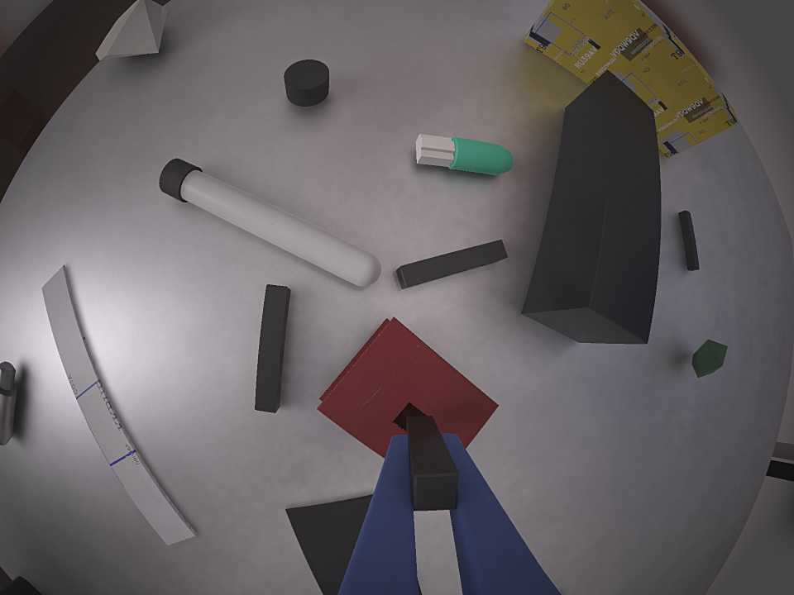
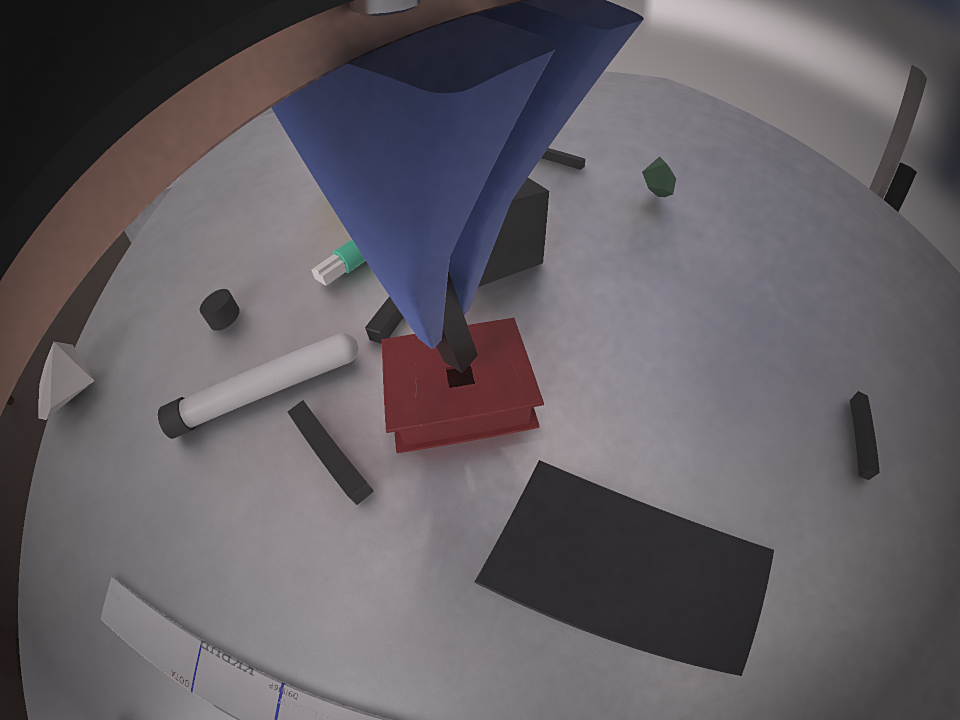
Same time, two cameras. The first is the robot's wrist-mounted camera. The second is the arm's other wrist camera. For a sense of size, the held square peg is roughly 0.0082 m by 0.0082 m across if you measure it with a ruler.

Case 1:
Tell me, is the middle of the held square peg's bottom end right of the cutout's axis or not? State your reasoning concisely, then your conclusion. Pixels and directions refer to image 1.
Leading end at [419, 427], cutout at [410, 419]
Gap along the axis ≈ 8.5 mm
Pushed straight in, it lands at [413, 420]
Its miss has a component of 2.4 px right
Scale that way ≈ 2.8 px/mm
Offset = 2.4 / 2.8 = 0.9 mm
Answer: yes

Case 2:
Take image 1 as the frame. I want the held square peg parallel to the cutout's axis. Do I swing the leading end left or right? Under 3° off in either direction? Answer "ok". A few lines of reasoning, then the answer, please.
Leading end at [419, 427]
30 mm back along its center line: [427, 461]
If it were straight, that would be at [451, 463]
The difference has a component of 23.1 px left
At about 4.07 px/mm, that's 23.1 / 4.07 = 5.7 mm
Its tail end leans asin(5.7 / 30) = 11° that way, so its leading end points right
Answer: left

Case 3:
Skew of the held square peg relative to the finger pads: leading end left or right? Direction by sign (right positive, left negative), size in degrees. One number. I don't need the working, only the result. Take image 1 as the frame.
0

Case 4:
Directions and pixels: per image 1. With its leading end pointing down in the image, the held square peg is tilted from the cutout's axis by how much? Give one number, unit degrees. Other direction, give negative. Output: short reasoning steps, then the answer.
Leading end at [419, 427]
30 mm back along its center line: [427, 461]
If it were straight, that would be at [451, 463]
The difference has a component of 3.8 px up in the image
At about 3.72 px/mm, that's 3.8 / 3.72 = 1.0 mm
Its tail end leans asin(1.0 / 30) = 2° that way, so its leading end points down in the image
Answer: 2

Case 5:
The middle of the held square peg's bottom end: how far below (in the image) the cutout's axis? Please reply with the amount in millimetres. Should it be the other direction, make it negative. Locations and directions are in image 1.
0.4

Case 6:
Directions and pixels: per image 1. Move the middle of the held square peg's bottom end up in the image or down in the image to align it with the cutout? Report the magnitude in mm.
0.4 mm up

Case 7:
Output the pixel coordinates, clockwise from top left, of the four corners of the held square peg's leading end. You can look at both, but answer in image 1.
[408, 416], [430, 416], [430, 437], [407, 438]

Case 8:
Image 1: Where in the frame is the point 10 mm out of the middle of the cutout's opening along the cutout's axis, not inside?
[417, 427]

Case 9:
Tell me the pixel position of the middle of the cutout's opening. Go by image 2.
[460, 375]

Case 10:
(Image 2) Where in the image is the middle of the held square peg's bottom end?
[461, 359]

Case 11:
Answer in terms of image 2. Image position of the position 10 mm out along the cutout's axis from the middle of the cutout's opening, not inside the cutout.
[458, 357]

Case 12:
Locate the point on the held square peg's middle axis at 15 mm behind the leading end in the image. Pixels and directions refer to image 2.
[450, 333]

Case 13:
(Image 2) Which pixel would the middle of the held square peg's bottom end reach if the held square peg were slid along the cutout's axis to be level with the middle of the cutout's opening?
[462, 374]
